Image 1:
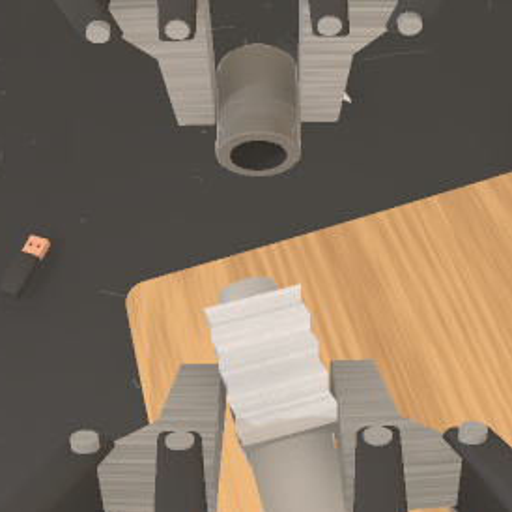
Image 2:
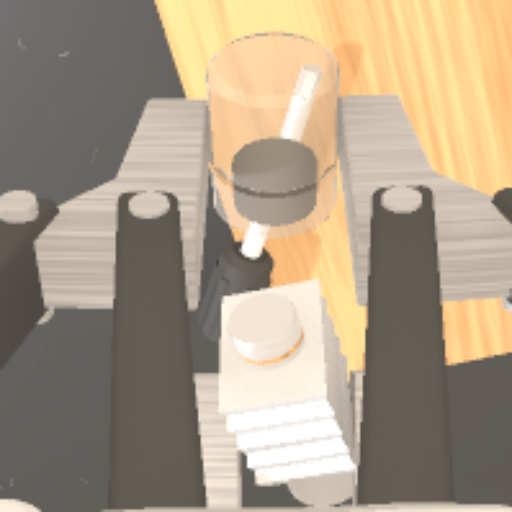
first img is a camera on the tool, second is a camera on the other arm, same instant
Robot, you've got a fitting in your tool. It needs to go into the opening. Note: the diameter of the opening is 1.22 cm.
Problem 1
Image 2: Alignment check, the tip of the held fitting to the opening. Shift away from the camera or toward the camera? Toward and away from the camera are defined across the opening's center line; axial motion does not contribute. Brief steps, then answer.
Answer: Image 2: tip at (260, 317), opening at (275, 198)
Image 1: tip at (246, 289), opening at (258, 155)
Let g be the gap along the axis, d the offset away from image 2's camera, and s the offset to the right in image 2
s ≈ -2.8 mm
In image 2 it looks 20.1 mm out along the axis: 0.76 g - 0.65 d - 0.01 s = 20.1
In image 1 it looks 26.1 mm out along the axis: 0.86 g + 0.52 d = 26.1
Solving: g = 28.7 mm, d = 2.7 mm
Answer: toward
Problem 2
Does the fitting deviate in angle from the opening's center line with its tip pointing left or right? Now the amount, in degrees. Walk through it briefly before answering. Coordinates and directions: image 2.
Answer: Tip at (260, 317)
30 mm back along its center line: (304, 420)
If it were straight, that would be at (264, 424)
The difference has a component of 39.6 px right
At about 5.48 px/mm, that's 39.6 / 5.48 = 7.2 mm
Its back end leans asin(7.2 / 30) = 14° that way, so its tip points left
Answer: 14° left
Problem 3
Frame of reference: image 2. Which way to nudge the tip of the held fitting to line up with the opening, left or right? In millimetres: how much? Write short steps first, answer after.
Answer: Tip at (260, 317), opening at (275, 198)
Gap along the axis ≈ 28.8 mm
Pushed straight in, it lands at (255, 186)
Its miss has a component of 19.0 px left
Scale that way ≈ 6.8 px/mm
Offset = 19.0 / 6.8 = 2.8 mm
Answer: 2.8 mm right
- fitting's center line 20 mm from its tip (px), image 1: (272, 384)
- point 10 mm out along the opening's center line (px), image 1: (259, 197)
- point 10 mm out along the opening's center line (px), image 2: (276, 247)
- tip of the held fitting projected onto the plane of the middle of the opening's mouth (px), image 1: (245, 163)
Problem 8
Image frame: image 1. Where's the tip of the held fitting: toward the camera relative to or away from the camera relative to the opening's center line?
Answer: away
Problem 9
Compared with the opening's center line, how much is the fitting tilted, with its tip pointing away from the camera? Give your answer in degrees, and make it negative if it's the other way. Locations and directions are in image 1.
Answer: 0
